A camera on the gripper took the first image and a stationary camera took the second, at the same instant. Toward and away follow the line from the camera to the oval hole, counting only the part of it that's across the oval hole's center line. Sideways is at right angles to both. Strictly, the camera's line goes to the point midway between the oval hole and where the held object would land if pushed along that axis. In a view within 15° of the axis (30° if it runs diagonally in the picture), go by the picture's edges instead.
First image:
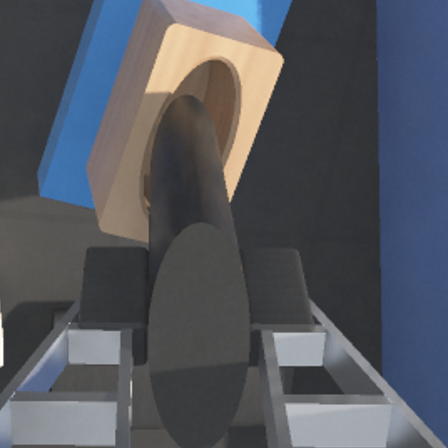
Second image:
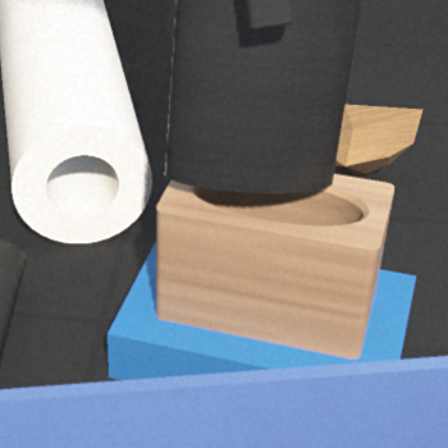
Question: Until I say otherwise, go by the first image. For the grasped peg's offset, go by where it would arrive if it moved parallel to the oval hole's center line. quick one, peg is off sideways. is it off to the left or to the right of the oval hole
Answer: to the left
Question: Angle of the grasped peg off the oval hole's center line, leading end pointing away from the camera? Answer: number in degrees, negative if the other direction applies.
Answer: 7
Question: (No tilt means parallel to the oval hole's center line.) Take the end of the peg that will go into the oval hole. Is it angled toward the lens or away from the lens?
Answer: Away from the lens
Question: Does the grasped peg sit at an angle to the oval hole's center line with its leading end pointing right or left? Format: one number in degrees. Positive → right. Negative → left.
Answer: 7
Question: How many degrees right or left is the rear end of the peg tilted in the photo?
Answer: 7° left.
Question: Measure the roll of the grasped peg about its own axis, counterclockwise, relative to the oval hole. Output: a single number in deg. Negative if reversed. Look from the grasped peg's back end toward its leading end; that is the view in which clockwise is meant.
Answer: 18
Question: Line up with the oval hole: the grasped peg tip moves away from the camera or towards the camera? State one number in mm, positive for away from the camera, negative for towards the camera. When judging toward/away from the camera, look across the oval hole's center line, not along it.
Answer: -4
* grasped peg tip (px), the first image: (185, 179)
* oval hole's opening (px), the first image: (190, 144)
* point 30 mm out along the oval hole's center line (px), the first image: (227, 215)
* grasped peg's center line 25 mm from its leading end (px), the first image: (189, 235)
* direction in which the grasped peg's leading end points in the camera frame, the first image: [0.00, -0.24, 0.97]
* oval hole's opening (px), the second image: (276, 197)
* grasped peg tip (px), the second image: (248, 178)
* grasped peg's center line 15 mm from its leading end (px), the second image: (257, 104)
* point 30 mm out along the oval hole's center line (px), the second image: (290, 55)
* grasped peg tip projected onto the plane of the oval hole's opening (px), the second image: (247, 193)
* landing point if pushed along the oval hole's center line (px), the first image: (181, 171)
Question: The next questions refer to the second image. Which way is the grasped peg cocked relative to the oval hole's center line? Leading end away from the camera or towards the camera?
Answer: towards
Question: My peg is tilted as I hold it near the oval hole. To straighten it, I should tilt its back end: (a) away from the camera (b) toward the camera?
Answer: b
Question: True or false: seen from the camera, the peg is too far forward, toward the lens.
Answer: False
